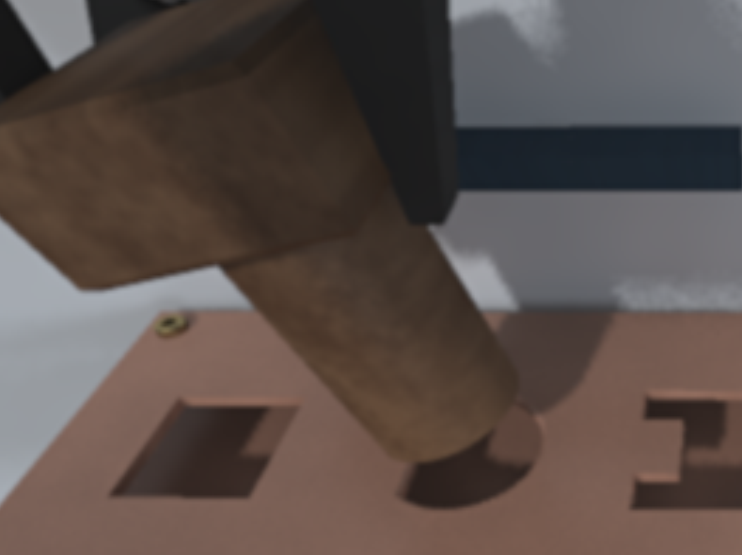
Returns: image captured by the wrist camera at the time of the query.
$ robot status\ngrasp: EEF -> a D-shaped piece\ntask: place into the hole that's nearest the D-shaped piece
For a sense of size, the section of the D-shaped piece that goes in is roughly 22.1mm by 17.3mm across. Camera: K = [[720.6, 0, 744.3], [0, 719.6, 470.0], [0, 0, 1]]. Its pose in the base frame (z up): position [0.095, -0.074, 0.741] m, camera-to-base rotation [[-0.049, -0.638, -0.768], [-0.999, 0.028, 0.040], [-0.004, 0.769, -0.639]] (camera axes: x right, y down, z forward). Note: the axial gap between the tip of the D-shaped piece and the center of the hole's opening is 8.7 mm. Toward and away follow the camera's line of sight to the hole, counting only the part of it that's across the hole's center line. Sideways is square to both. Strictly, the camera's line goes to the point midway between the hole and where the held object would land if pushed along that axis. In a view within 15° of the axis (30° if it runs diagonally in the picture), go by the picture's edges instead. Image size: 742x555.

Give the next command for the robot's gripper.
Swing the D-shaped piece's rear end 11 degrees to the right and 7 degrees nearer to the camera, pivoting on its leading end. Then slide it straight in.
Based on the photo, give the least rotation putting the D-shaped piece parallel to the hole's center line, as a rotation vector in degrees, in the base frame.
[0, -1, -13]
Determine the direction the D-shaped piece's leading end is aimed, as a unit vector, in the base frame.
[-0.98, -0.17, 0.01]
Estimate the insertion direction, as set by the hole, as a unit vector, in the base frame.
[-1.00, 0.05, 0.00]
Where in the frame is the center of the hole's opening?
(464,445)
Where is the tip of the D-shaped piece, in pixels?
(448,404)
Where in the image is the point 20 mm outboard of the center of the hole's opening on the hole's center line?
(419,345)
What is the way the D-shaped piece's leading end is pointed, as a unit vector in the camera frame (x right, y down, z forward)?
[0.22, 0.63, 0.74]
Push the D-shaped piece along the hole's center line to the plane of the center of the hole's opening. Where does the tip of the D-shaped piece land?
(465,444)
